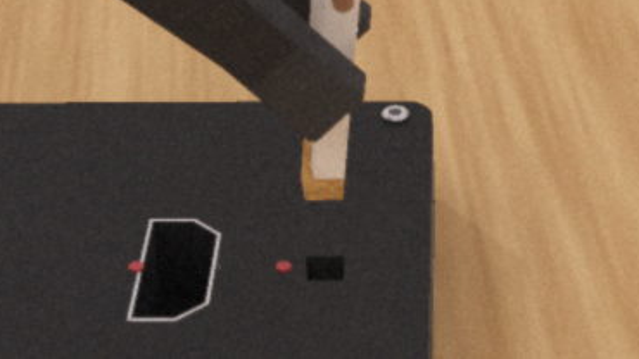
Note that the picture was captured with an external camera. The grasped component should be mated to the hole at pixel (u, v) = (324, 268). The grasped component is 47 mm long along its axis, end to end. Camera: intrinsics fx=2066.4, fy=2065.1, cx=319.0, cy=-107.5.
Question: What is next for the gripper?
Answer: Tilt the grasped component's back end 5.8 degrees to the left and 2.6 degrees toward the viewer, pivoting on its lower end. Turn it 10.1 degrees clockwise, as seen from its back end. Shift the grasped component 8 mm away from the viewer. Then guide it straight in.
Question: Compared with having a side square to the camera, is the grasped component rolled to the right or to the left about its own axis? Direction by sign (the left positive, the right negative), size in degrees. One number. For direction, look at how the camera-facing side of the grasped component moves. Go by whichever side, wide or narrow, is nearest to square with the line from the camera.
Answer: -8.8
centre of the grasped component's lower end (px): [321, 190]
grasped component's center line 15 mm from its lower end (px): [328, 84]
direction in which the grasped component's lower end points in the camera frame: [-0.06, 0.92, 0.40]
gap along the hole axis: 18 mm
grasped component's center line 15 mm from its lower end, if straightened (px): [316, 87]
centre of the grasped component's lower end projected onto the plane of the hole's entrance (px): [327, 305]
